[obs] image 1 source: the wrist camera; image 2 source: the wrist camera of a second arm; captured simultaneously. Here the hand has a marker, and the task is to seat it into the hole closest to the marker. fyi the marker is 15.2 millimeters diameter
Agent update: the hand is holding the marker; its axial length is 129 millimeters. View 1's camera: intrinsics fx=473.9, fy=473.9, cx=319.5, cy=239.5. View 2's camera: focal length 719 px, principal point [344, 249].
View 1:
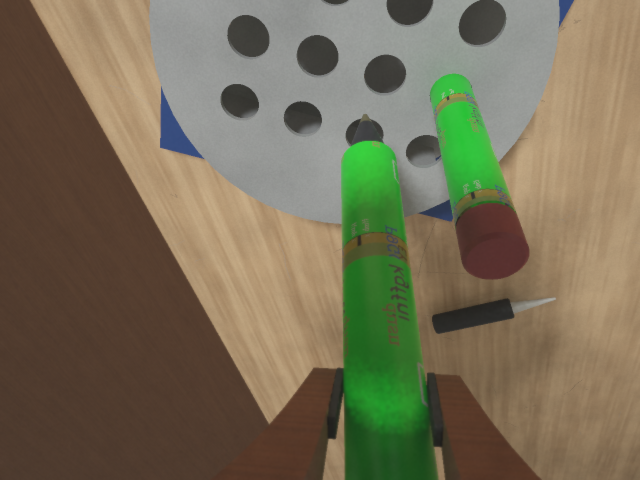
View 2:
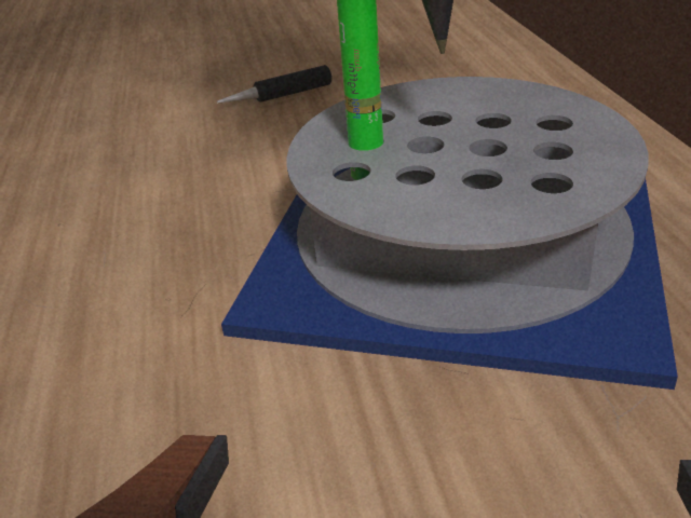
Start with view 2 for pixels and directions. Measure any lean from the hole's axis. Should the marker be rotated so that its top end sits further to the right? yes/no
yes
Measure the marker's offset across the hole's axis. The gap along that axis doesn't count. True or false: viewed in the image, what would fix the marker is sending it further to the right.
False
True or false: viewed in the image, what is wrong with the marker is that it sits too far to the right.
True
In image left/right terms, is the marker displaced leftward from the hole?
No
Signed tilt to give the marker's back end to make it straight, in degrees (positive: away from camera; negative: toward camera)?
-8°
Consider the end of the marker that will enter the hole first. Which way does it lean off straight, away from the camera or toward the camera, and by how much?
Toward the camera, 8°
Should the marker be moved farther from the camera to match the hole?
Yes
